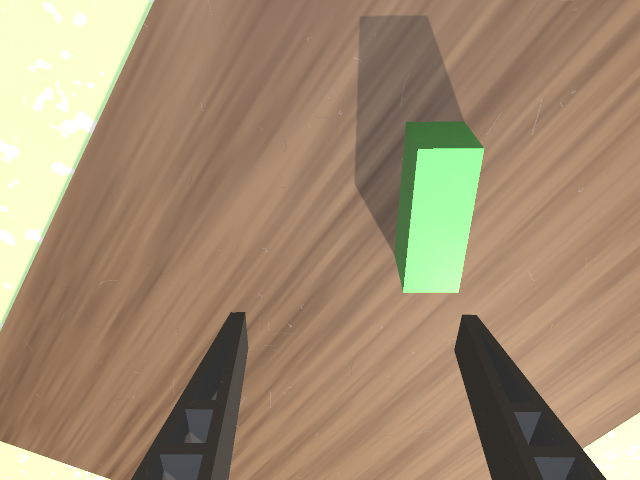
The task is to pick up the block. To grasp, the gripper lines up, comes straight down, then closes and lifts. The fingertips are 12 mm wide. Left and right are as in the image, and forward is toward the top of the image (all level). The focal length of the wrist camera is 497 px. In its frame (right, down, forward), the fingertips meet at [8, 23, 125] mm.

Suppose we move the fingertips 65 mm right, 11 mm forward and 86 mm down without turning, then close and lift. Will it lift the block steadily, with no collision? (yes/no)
no

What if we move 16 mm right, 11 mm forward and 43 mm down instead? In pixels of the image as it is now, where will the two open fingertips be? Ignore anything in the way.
[312, 208] and [482, 210]
